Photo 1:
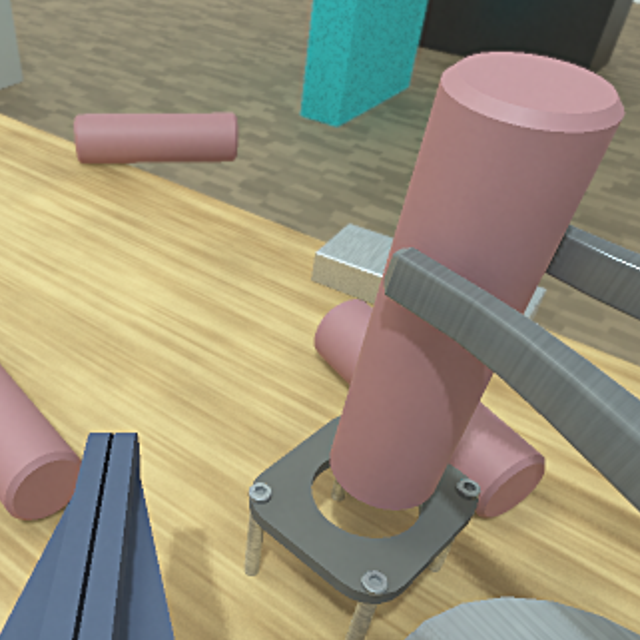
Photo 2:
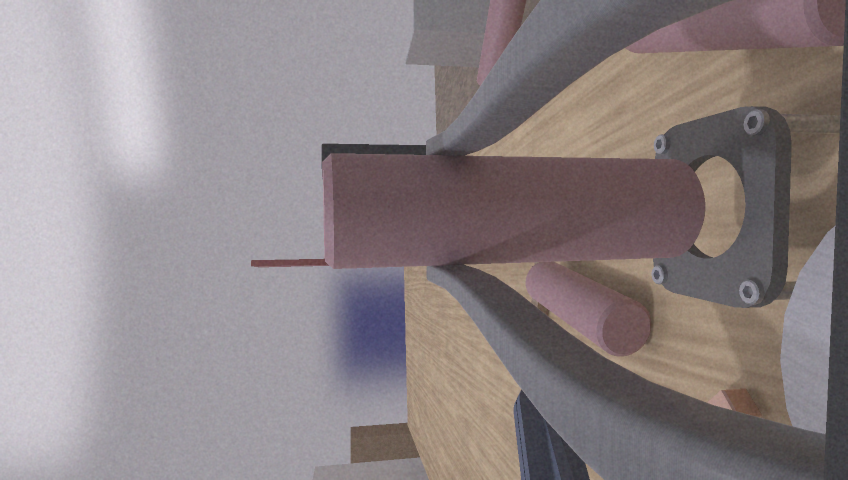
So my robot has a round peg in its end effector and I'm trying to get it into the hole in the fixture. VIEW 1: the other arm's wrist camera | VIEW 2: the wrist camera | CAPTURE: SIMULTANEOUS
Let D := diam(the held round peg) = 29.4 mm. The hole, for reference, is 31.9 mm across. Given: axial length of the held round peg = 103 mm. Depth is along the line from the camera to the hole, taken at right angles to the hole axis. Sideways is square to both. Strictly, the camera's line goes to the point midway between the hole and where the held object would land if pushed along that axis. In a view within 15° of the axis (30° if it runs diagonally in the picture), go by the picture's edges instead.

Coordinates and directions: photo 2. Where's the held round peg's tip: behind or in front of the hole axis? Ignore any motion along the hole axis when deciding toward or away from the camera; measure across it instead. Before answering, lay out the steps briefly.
Photo 2: leading end at (673, 208), hole at (704, 207)
Photo 1: leading end at (381, 470), hole at (366, 492)
Let g be the gap along the axis, d the offset away from photo 2's camera, and s the offset downward in photo 2
s ≈ 0.4 mm
In photo 2 it looks 8.2 mm out along the axis: 0.78 g + 0.62 d = 8.2
In photo 1 it looks 2.2 mm across the axis (right is positive): -0.9 d - 0.43 s = 2.2
Solving: g = 12.6 mm, d = -2.6 mm
So: In front

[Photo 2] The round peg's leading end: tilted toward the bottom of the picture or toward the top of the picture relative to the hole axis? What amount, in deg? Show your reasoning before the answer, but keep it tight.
Leading end at (673, 208)
50 mm back along its center line: (517, 210)
If it were straight, that would be at (513, 209)
The difference has a component of 0.5 px toward the bottom of the picture
At about 3.57 px/mm, that's 0.5 / 3.57 = 0.1 mm
Its rear end leans asin(0.1 / 50) = 0° that way
So: 0 degrees

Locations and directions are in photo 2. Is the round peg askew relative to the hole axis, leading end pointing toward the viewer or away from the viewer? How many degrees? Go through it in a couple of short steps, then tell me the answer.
Leading end at (673, 208)
50 mm back along its center line: (517, 210)
If it were straight, that would be at (513, 209)
The difference has a component of 3.5 px toward the viewer
At about 1.18 px/mm, that's 3.5 / 1.18 = 3.0 mm
Its rear end leans asin(3.0 / 50) = 3° that way, so its leading end points away from the viewer
So: 3 degrees away
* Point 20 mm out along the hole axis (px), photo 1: (380, 445)
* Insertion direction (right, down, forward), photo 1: [-0.01, 0.71, 0.70]
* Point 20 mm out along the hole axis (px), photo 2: (645, 207)
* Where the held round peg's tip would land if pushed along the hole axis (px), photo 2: (710, 208)
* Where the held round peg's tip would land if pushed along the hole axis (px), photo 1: (372, 498)
